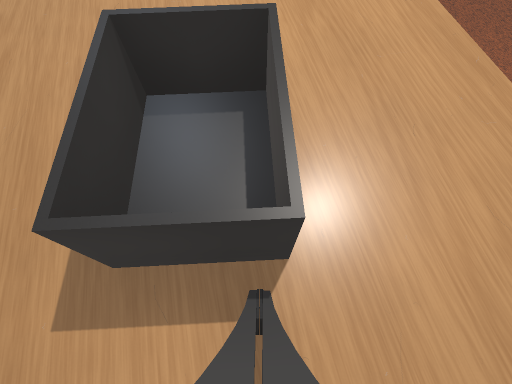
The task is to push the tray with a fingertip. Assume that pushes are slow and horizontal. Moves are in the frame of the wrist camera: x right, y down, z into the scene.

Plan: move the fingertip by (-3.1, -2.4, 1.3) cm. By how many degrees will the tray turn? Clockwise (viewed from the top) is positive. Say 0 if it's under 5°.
10

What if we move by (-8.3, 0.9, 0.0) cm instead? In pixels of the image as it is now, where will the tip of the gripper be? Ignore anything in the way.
(66, 316)

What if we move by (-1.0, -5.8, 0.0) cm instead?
(235, 161)
